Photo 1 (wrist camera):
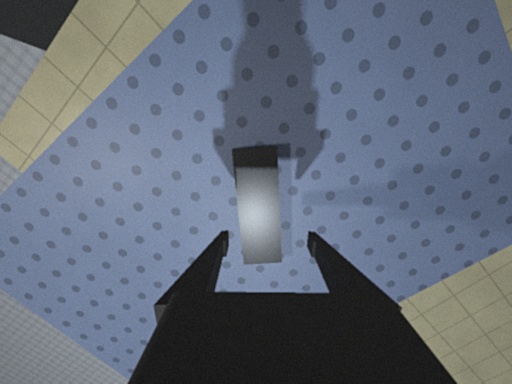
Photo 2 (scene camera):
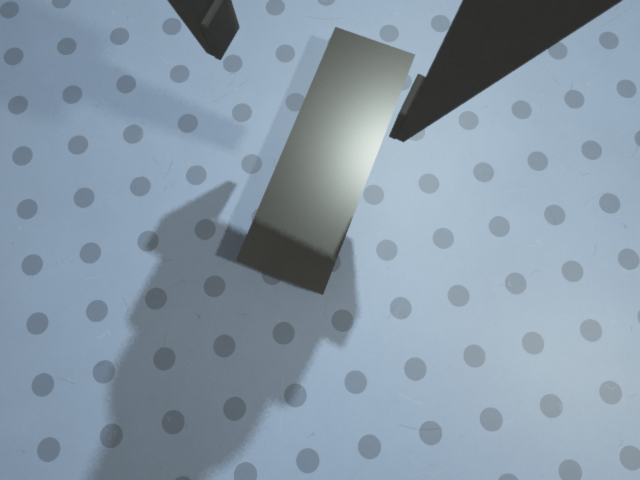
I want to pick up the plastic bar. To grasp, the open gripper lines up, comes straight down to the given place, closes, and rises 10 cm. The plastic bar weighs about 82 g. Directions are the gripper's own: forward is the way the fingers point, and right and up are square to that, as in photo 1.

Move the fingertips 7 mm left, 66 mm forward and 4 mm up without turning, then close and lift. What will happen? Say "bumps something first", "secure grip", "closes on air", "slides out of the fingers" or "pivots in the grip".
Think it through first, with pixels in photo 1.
Open fingertips: (229, 203) and (286, 203)
Their height above the table: 11 mm
Way in: clear.
The fingers overlap it by 5 mm from their tips.
Width at the pads: 45 mm
Once gripped, the pads press on it about 5° from head-on.
Weight: about 82 g
Center of mass: (258, 208), 7 mm horizontally from the middle of where it's gripped
The pads can hold that.
Answer: secure grip

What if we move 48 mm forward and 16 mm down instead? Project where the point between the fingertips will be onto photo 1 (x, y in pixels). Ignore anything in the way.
(265, 227)

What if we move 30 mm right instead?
(307, 238)
